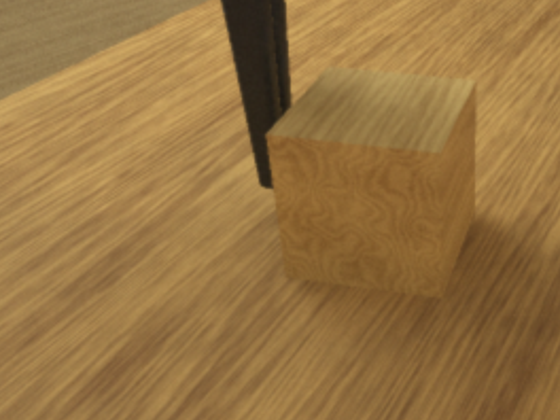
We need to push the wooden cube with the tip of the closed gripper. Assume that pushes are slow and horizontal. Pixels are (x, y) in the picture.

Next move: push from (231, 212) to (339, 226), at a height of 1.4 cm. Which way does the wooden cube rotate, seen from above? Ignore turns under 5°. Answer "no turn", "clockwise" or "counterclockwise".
counterclockwise
